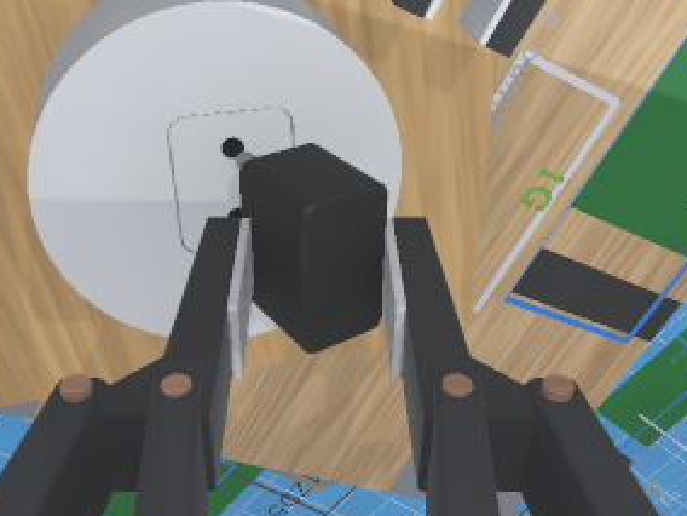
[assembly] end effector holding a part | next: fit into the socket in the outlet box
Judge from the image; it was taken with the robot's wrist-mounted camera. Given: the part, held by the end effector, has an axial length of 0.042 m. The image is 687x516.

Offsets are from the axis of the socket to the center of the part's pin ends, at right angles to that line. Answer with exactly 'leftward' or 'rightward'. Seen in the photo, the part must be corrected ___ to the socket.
leftward
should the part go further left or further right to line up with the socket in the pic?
further left
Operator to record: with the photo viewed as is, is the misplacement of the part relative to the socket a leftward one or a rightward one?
Rightward
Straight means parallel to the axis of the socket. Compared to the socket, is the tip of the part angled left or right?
Left.
